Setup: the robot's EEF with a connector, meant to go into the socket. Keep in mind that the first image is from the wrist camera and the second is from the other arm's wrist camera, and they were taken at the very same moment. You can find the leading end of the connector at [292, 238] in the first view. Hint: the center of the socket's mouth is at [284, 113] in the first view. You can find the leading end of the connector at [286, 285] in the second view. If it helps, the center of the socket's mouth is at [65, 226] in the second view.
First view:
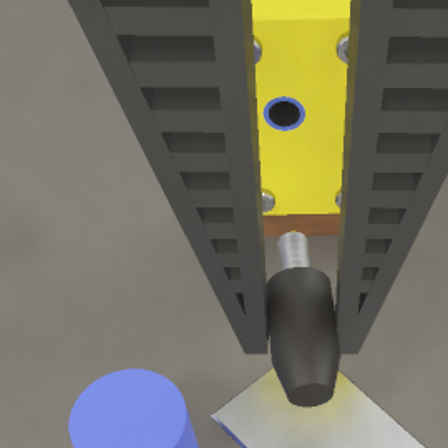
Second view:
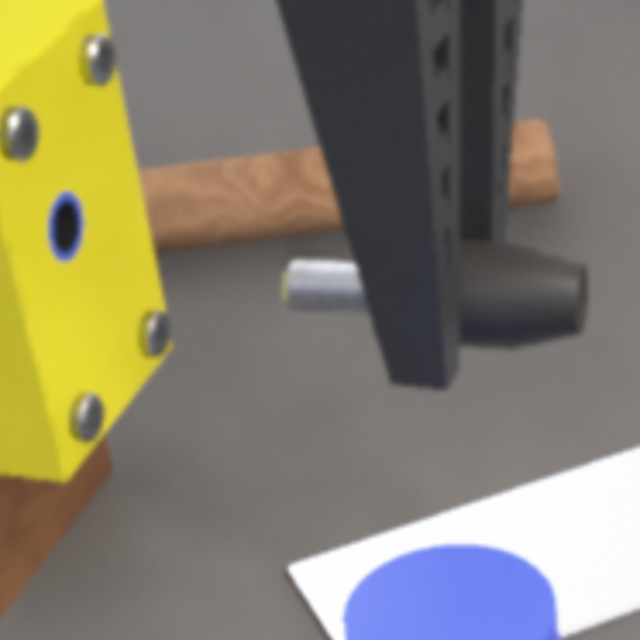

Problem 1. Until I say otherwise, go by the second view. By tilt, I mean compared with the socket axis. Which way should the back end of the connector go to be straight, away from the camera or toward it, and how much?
Toward the camera, 5 degrees.
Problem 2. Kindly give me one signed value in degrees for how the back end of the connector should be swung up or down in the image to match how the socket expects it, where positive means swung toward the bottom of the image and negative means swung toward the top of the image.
+2°
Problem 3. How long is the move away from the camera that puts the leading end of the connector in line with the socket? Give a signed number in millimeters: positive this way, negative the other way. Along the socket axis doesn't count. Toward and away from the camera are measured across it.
-4.2
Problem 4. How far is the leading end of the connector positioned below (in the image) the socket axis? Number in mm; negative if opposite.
4.2
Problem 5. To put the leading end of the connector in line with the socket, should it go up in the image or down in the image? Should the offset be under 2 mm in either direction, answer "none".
up
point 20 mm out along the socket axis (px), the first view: [283, 194]
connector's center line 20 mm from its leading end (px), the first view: [303, 331]
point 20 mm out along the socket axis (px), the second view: [230, 240]
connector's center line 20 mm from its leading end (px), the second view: [465, 294]
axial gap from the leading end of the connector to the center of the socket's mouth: 25.1 mm
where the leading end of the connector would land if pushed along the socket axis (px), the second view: [81, 266]
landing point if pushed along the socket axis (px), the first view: [292, 138]
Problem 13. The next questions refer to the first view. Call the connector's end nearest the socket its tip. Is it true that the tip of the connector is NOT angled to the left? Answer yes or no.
no
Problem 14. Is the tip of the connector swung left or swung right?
It's swung left.
